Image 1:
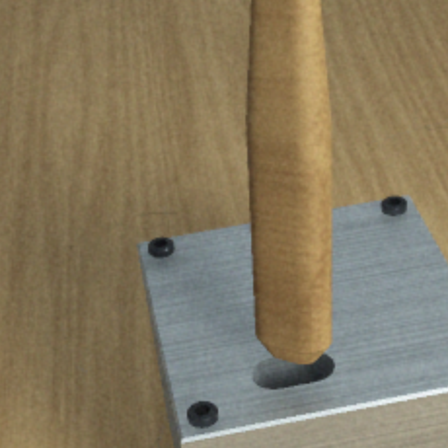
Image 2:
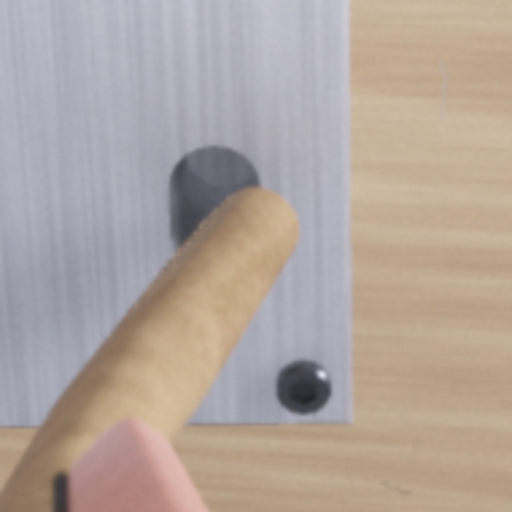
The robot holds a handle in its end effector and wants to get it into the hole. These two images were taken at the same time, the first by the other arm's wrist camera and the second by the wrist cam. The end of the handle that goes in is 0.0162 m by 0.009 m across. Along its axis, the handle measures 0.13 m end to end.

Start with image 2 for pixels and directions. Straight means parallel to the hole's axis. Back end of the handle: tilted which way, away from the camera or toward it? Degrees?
Toward the camera, 3°
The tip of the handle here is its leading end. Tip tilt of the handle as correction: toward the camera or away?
As correction, the tip should be tilted 3° toward the camera.
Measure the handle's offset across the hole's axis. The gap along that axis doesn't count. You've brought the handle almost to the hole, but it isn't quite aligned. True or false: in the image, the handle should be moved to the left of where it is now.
True
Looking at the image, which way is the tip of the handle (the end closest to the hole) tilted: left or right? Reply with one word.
right
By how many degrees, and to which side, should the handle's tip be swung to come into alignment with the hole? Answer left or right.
11 degrees, left
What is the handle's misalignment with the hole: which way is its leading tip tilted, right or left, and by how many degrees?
Right, 11 degrees
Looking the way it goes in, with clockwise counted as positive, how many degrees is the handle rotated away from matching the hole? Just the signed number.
+43
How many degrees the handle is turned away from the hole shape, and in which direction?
43° clockwise
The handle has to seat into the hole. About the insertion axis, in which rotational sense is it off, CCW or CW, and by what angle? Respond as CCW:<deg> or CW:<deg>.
CW:43
